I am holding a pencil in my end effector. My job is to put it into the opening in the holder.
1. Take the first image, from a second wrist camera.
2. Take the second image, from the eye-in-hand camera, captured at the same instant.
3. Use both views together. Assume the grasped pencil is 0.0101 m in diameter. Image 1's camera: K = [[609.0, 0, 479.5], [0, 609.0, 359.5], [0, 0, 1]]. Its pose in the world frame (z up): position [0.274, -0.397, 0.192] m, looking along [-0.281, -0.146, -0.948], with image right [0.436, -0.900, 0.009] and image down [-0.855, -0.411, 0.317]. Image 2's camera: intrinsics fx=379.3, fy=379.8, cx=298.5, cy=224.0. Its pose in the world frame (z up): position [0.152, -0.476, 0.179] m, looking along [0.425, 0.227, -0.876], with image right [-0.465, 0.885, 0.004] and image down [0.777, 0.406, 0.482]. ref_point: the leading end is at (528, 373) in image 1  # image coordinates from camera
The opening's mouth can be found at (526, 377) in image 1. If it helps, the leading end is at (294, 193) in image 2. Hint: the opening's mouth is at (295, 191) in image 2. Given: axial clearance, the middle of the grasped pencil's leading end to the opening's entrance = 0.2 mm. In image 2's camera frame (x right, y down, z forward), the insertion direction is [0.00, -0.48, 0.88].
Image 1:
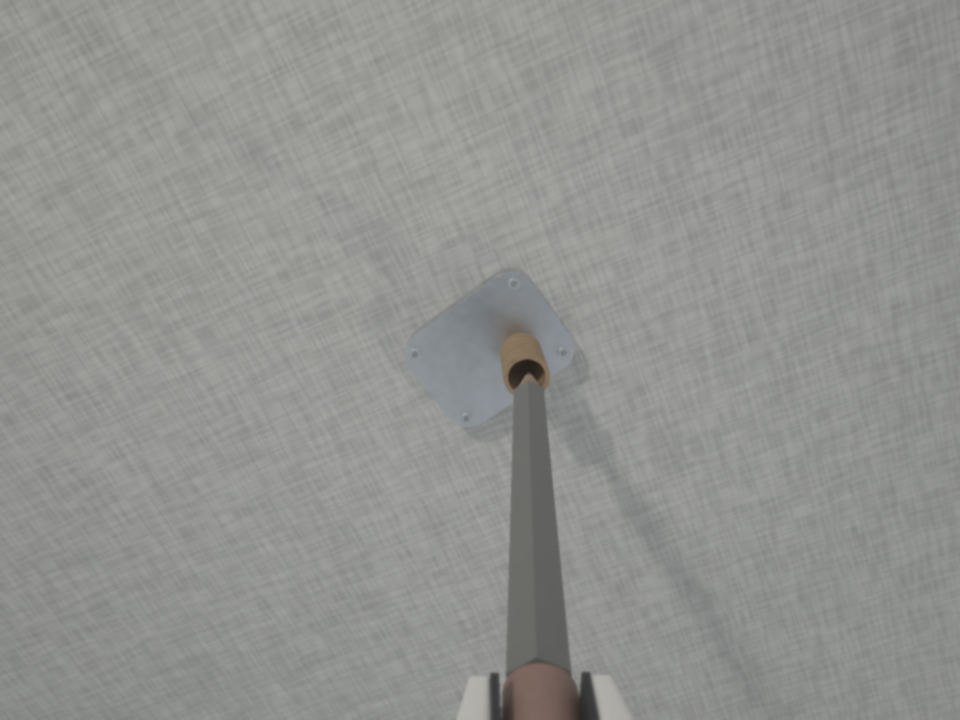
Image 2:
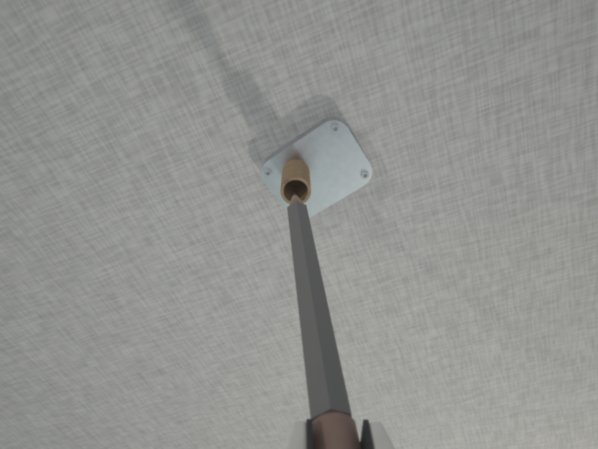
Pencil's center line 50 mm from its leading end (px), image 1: (531, 443)
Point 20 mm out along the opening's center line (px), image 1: (532, 400)
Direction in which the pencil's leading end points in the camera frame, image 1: [0.06, -0.32, 0.94]
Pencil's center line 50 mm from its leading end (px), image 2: (303, 246)
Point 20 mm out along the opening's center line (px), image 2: (295, 209)
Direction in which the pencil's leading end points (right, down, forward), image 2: [-0.08, -0.47, 0.88]
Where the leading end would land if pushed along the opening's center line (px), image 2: (294, 193)
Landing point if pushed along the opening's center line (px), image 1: (528, 373)

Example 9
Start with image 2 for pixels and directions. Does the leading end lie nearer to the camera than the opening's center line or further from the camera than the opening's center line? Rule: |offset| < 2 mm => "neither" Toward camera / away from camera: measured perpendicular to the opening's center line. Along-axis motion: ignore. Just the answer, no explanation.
neither

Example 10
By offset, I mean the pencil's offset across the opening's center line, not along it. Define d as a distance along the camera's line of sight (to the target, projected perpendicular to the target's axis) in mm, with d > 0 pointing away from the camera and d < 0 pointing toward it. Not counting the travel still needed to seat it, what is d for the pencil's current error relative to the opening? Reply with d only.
1.2

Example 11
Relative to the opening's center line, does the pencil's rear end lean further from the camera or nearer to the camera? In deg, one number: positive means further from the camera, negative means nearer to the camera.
-0.4
